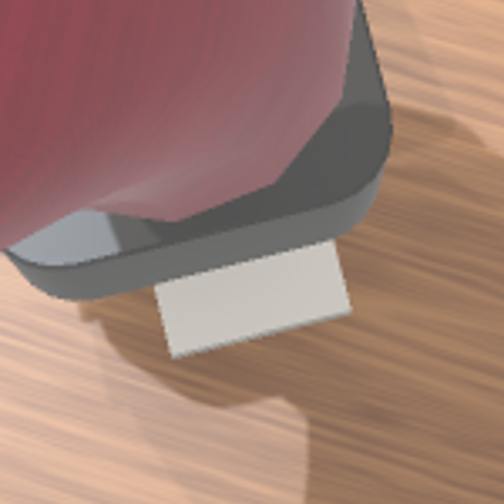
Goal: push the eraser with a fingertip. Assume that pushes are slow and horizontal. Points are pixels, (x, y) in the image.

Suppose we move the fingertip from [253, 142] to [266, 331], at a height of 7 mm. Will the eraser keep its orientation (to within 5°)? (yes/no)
no
